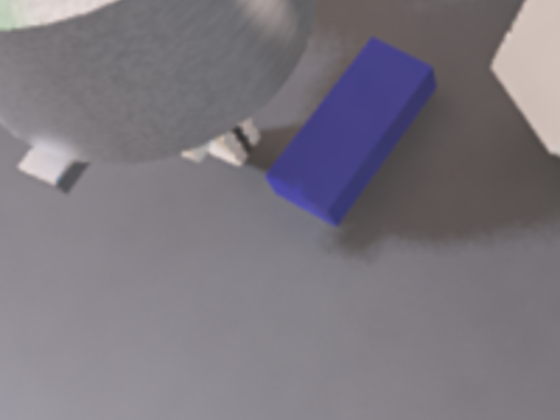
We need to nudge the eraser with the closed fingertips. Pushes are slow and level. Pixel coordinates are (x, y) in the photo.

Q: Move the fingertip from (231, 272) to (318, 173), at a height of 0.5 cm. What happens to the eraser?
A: It slides along with almost no turn.
